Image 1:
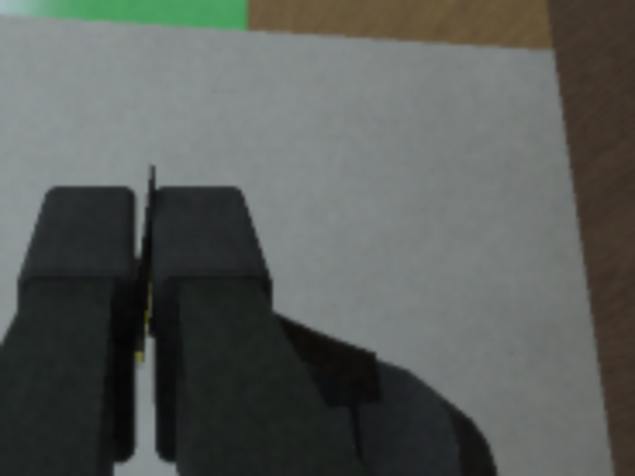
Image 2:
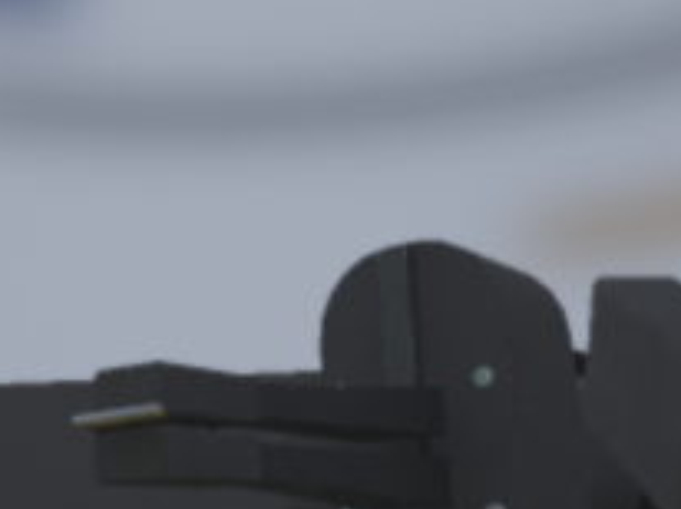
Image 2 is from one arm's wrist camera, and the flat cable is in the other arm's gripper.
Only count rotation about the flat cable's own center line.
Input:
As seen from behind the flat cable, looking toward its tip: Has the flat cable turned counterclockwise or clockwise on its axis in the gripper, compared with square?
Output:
clockwise

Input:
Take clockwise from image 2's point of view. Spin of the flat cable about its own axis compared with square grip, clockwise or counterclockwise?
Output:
counterclockwise

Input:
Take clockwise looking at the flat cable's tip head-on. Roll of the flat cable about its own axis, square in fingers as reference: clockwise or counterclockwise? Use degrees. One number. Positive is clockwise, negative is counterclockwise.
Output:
-7

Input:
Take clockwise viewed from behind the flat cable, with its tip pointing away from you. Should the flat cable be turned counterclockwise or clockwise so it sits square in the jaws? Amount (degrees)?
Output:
counterclockwise, 7°
